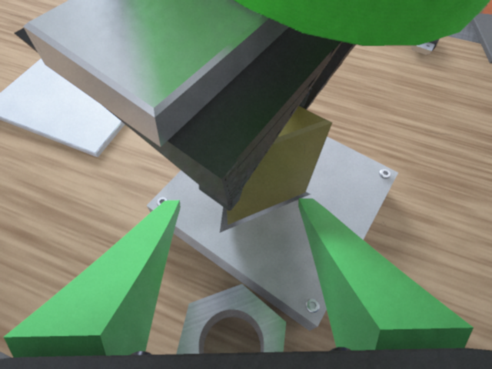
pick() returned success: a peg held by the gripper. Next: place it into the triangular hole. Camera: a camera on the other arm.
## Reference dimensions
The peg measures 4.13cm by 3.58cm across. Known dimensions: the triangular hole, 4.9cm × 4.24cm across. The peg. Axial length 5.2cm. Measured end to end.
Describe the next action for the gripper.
It's lined up and straight, so push it straight in.

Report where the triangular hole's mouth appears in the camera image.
(253,189)

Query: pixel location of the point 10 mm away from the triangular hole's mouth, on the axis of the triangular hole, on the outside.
(254,178)

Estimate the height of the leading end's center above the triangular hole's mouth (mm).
1.6 mm

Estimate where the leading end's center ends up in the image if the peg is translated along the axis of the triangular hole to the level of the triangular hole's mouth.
(256,191)
